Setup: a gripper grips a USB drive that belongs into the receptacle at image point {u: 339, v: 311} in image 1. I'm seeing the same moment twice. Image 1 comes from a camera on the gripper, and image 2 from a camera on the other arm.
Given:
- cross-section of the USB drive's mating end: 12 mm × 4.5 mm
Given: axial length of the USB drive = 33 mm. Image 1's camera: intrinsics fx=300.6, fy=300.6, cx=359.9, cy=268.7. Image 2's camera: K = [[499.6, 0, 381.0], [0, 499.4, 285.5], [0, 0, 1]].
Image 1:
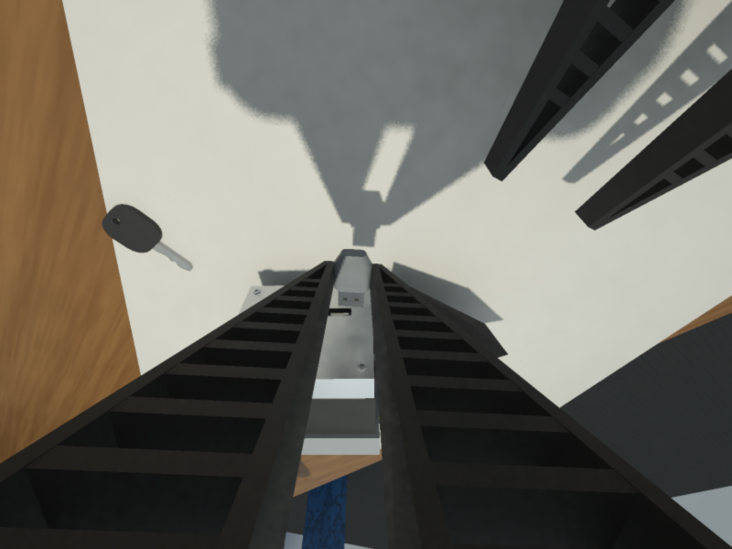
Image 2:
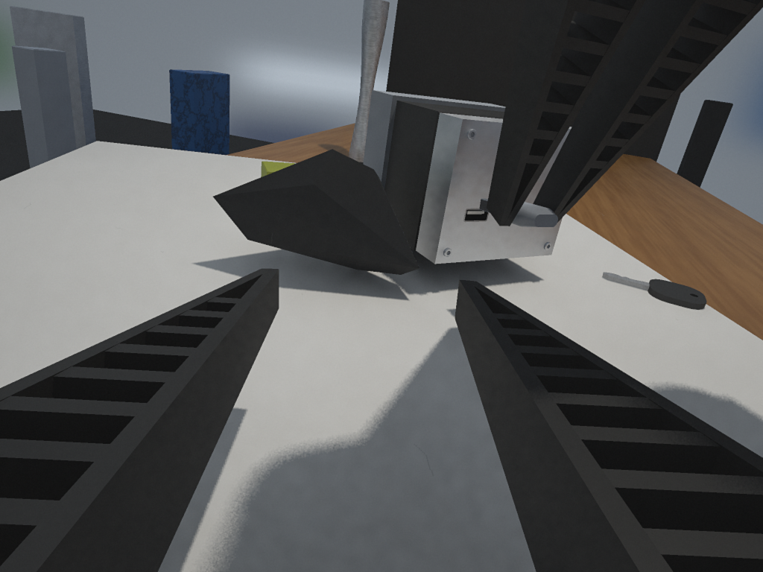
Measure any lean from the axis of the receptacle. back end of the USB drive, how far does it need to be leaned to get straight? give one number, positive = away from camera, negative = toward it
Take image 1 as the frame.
+7°
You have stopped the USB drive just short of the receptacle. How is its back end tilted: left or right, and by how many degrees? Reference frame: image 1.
Right, 5°
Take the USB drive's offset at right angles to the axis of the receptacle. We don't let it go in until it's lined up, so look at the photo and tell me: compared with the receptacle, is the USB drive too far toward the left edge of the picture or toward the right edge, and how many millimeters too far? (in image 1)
Toward the right edge, 6.1 mm
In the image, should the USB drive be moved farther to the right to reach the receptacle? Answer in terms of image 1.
No
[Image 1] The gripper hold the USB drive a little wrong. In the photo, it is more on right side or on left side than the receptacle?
Right side
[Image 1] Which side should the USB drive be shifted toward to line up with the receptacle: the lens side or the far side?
the far side
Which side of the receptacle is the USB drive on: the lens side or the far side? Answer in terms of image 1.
the lens side
